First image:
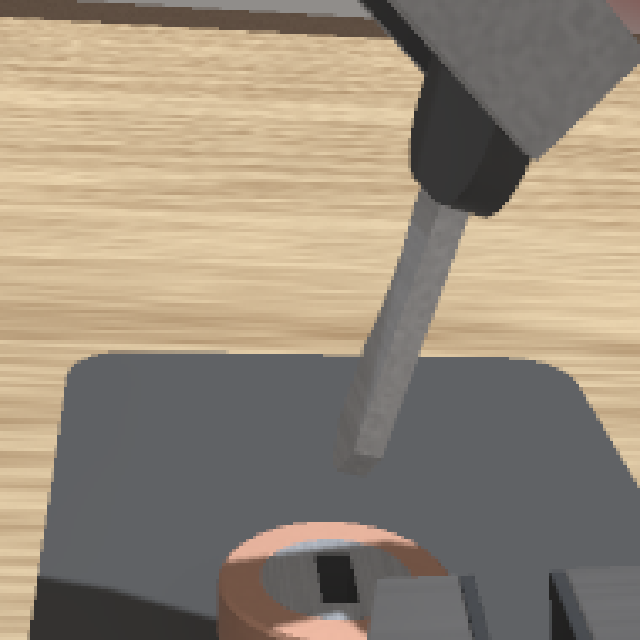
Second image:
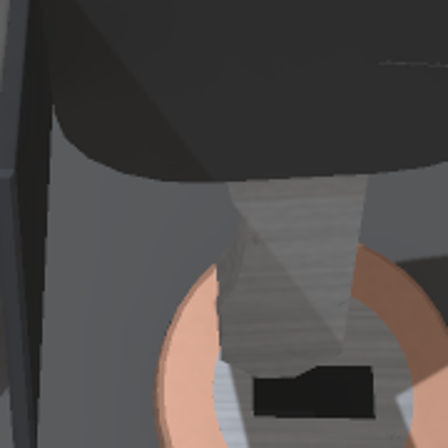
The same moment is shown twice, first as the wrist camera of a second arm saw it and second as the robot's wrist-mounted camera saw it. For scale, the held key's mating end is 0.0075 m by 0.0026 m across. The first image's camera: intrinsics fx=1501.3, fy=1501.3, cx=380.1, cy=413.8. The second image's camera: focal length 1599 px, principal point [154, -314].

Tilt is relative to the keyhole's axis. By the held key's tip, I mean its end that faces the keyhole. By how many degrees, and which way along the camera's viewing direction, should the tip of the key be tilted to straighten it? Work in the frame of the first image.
7.1° away from the camera

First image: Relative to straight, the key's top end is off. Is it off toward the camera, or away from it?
away

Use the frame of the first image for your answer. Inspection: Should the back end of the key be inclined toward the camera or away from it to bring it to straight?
The back end should be inclined 7.1° toward the camera.

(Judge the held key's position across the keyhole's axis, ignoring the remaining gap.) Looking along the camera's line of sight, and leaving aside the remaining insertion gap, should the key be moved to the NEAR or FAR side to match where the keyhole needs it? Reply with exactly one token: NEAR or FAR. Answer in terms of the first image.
NEAR

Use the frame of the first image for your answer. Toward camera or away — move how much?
3.8 mm toward the camera.

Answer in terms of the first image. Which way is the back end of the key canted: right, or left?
It's canted right.

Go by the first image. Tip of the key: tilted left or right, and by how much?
Left by 14.4°

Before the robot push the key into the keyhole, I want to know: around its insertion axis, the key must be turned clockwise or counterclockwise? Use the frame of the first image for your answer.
Clockwise

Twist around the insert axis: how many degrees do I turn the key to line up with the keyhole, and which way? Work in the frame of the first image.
3.1°, clockwise
